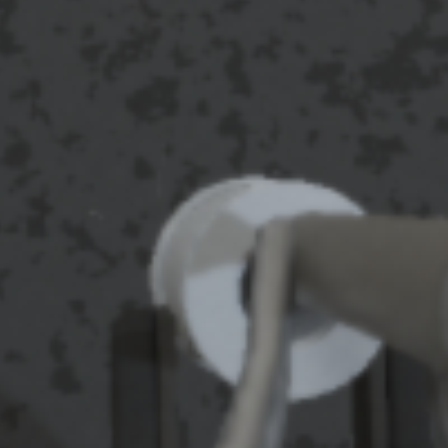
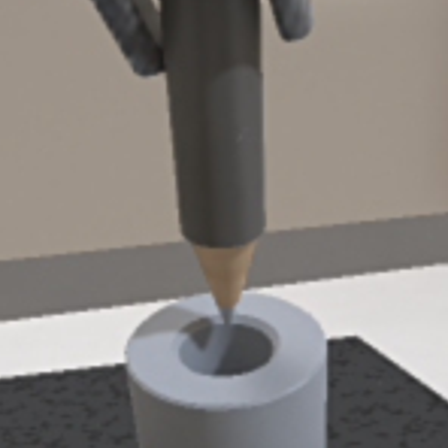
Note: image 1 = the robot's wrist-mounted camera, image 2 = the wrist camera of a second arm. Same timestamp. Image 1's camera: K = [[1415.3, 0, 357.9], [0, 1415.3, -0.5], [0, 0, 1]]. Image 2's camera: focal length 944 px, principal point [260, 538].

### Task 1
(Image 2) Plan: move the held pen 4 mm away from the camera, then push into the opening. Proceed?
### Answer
Not yet. That move goes the wrong way. Shift the held pen 4 mm toward the camera. Then push it straight in.
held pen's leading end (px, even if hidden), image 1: [292, 253]
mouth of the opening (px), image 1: [290, 290]
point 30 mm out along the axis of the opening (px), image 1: [335, 305]
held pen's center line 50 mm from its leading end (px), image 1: [387, 277]
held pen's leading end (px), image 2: [228, 323]
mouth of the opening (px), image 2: [225, 343]
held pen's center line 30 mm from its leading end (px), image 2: [214, 82]
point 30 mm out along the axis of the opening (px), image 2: [207, 97]
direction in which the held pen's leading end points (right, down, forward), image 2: [0.02, 0.68, 0.73]
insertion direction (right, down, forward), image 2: [0.04, 0.70, 0.72]
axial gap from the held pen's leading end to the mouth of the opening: 0 mm
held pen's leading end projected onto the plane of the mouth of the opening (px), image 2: [228, 324]
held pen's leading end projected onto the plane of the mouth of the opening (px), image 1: [292, 253]
